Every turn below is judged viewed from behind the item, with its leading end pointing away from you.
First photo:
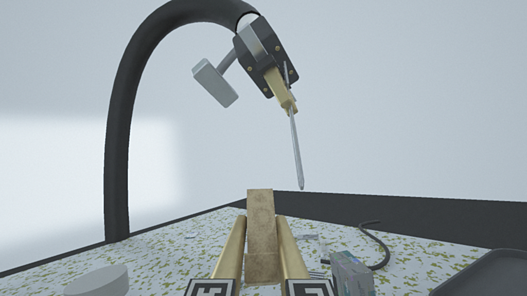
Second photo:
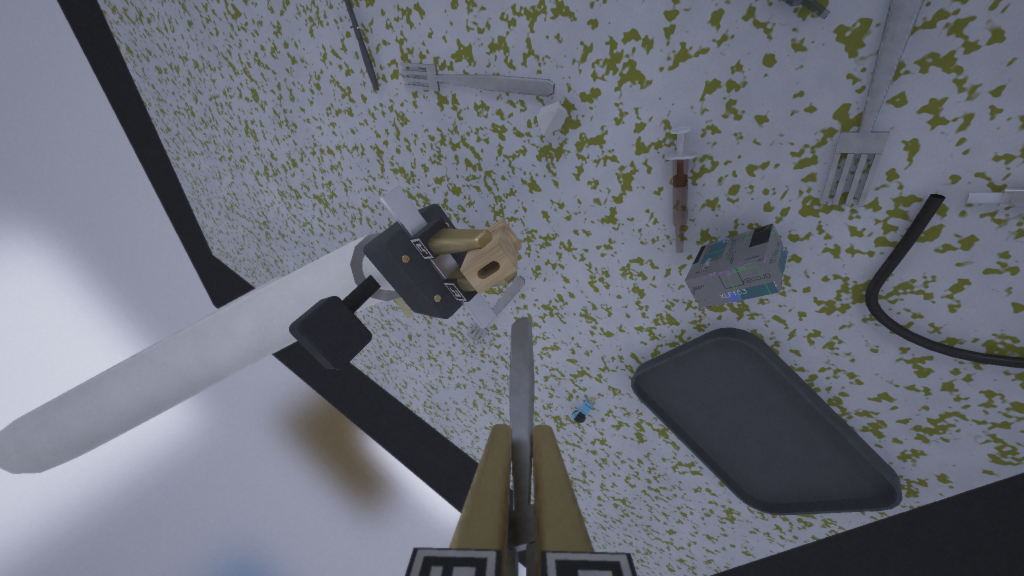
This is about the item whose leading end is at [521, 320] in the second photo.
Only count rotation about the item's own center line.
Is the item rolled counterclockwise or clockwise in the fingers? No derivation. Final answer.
counterclockwise

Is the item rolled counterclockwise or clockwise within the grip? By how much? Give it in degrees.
counterclockwise, 26°

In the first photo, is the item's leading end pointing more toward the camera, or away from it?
toward

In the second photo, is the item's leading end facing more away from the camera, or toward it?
away
